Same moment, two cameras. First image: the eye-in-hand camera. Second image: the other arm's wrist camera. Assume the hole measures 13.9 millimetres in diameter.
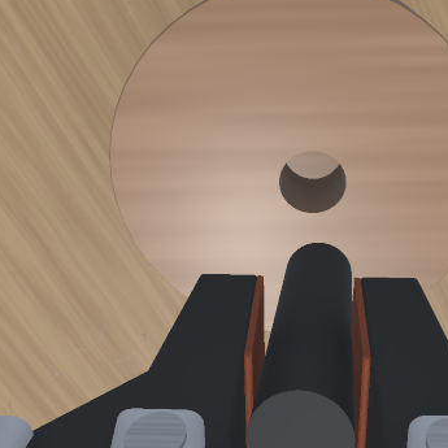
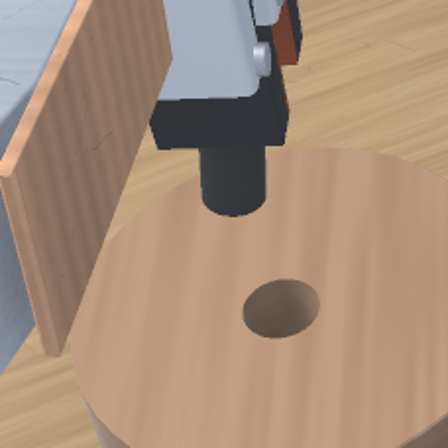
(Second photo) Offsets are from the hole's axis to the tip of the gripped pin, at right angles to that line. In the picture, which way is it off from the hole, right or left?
left

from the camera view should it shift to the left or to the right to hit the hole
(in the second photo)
to the right

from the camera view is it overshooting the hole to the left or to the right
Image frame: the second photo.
to the left

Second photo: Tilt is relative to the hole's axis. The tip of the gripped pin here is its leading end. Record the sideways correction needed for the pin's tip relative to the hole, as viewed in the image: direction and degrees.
Right, 8.1°

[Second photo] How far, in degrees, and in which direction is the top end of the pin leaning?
8.1° to the right

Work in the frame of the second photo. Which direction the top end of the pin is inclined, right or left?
It is inclined to the right.
